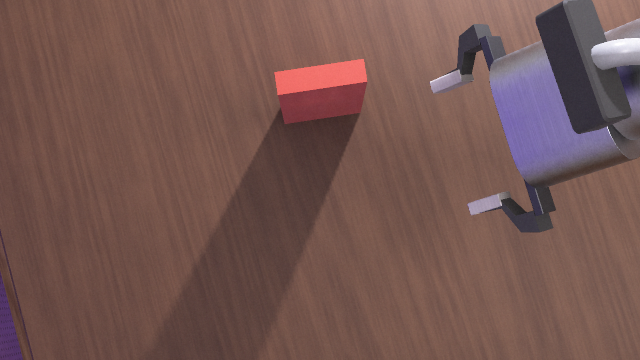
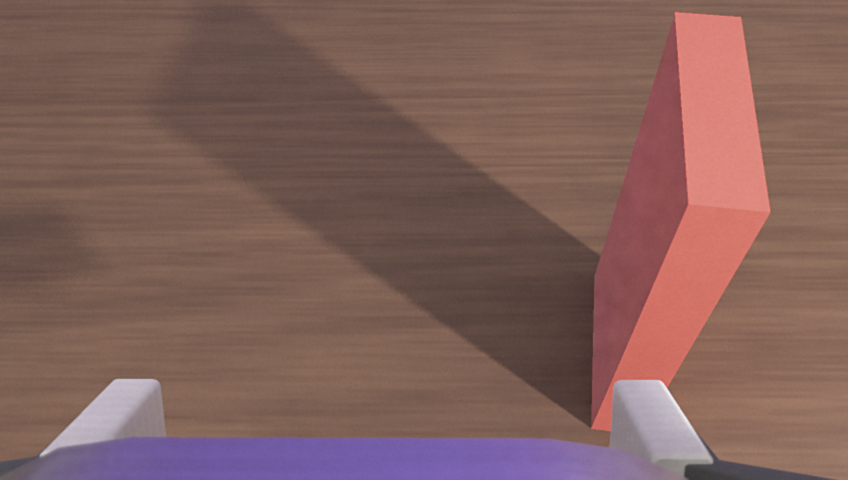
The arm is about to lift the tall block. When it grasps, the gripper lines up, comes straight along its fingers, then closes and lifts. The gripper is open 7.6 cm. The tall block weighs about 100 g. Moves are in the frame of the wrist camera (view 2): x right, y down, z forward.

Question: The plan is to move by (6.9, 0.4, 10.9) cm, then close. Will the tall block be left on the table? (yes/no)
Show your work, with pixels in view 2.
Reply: Open fingertips: (499, 349) and (739, 349)
Their height above the table: 2.4 cm
Way in: clear.
The fingers overlap it by 3.0 cm from their tips.
Width at the pads: 1.8 cm
Once gripped, the pads press on it head-on.
Weight: about 100 g
Center of mass: (654, 254)
The pads can hold that.
Answer: no

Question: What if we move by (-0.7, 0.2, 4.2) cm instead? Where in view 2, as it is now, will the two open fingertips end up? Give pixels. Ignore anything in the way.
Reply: (201, 387) and (534, 387)

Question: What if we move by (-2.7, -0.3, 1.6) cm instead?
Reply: (56, 385) and (448, 386)

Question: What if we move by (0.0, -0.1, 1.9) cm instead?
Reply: (199, 393) and (585, 394)
